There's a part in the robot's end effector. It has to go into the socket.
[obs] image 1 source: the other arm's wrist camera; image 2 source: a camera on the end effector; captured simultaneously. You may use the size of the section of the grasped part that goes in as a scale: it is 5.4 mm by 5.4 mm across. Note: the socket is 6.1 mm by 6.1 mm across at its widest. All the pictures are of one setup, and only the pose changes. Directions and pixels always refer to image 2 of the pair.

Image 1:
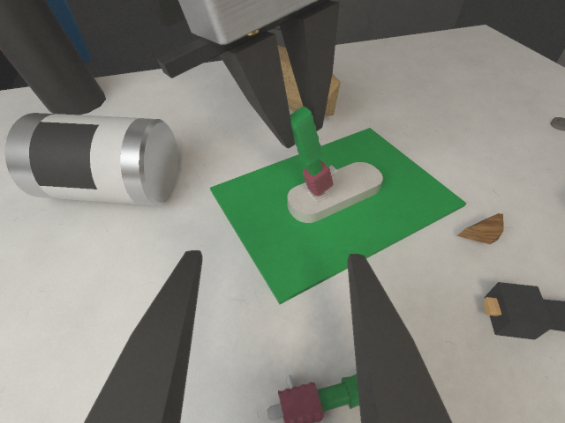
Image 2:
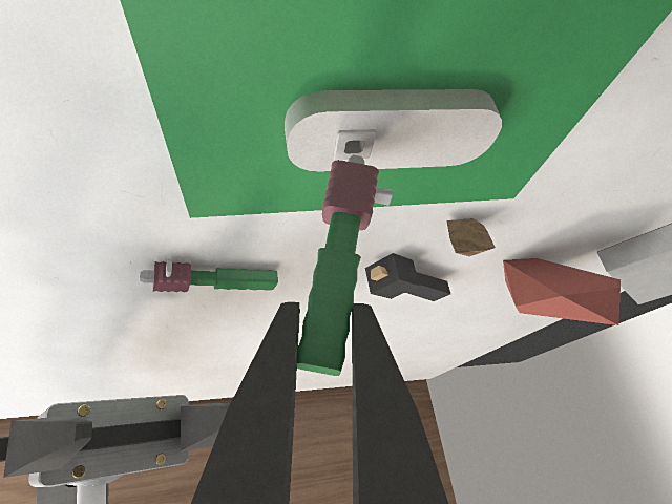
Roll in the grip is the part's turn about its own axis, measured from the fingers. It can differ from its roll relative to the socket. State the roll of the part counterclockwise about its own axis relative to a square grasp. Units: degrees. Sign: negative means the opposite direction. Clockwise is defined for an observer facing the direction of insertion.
-3
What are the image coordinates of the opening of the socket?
(354, 147)
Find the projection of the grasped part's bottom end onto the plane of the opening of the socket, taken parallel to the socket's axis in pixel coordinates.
(355, 151)

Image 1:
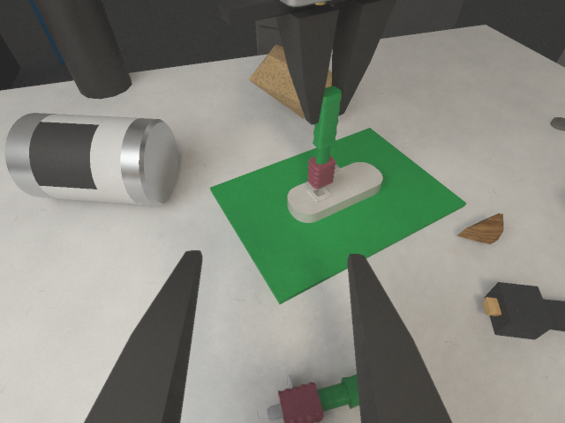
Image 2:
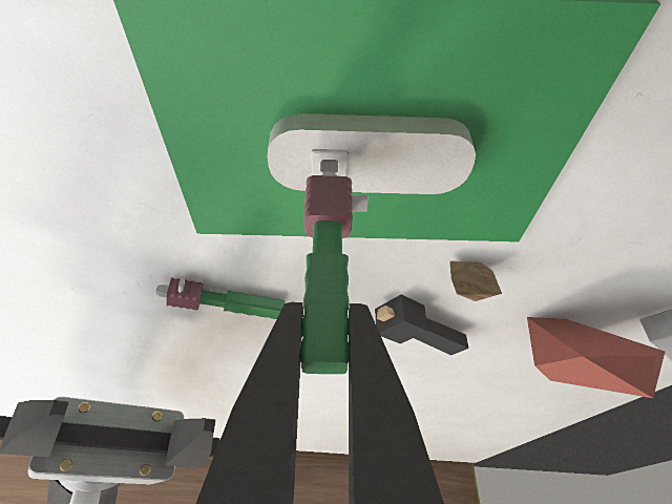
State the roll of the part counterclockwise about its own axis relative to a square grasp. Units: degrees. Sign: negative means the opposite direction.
0
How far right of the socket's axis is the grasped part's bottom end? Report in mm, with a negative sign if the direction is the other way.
0.0
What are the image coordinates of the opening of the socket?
(329, 166)
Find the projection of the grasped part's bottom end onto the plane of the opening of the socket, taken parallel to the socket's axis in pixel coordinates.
(329, 166)

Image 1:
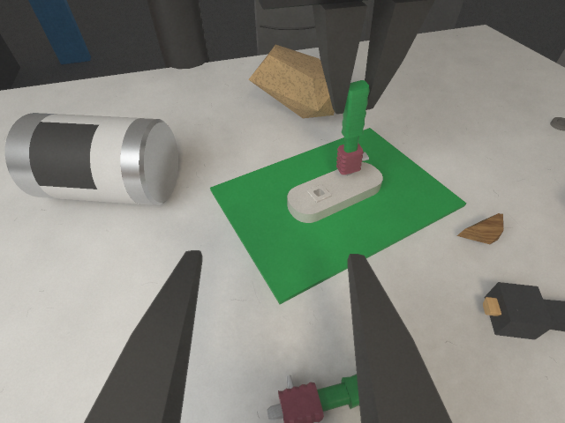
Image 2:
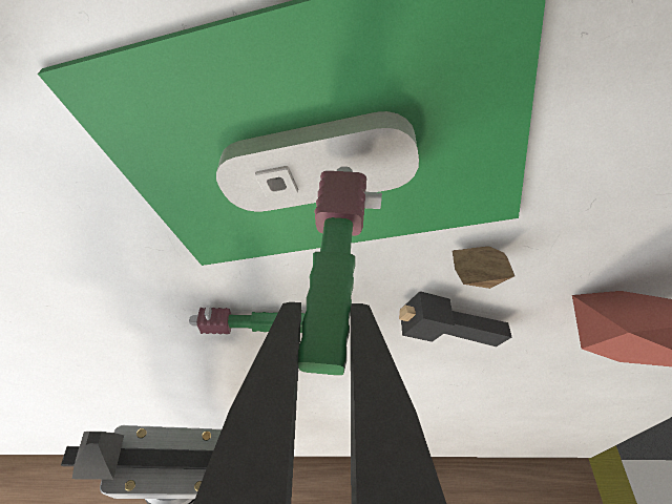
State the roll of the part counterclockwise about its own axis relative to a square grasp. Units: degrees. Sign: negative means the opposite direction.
3
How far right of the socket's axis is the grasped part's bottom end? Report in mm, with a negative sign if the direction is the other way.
23.1
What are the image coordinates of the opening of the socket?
(276, 184)
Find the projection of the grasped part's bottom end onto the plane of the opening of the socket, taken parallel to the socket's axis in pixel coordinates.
(345, 164)

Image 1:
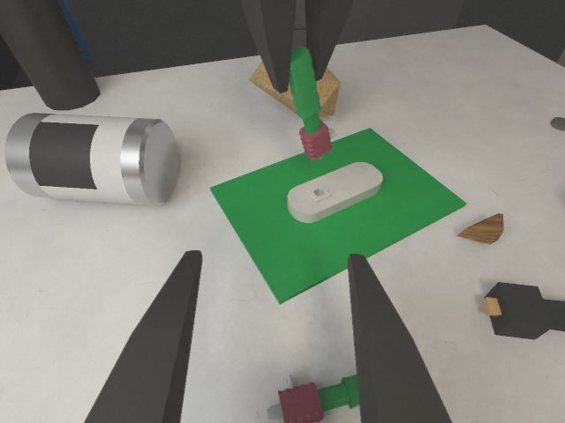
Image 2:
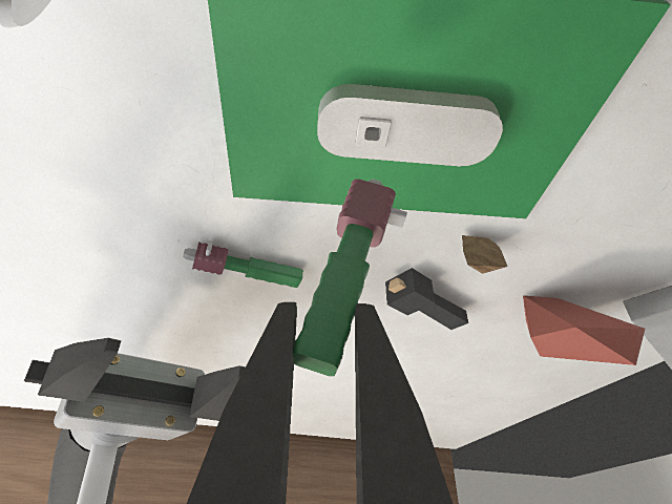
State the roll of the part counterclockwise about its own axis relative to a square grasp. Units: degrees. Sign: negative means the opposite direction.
-5
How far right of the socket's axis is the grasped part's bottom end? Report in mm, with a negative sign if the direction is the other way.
-0.3
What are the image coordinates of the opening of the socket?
(373, 134)
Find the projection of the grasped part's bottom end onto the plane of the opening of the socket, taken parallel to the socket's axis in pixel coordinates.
(372, 129)

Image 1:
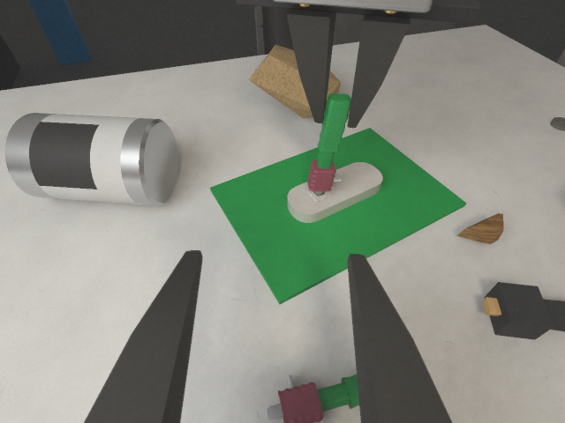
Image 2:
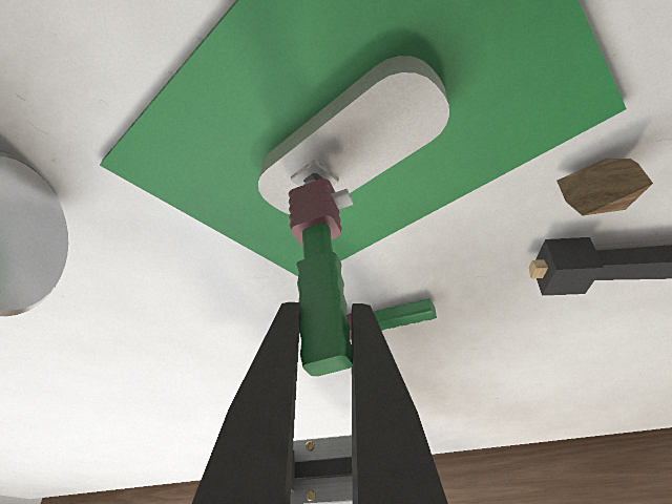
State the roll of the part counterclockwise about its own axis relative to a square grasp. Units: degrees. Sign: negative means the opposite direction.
22
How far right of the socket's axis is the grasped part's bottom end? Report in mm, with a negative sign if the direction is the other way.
-0.9
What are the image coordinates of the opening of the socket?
(314, 181)
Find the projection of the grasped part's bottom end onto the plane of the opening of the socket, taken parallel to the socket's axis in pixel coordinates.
(312, 183)
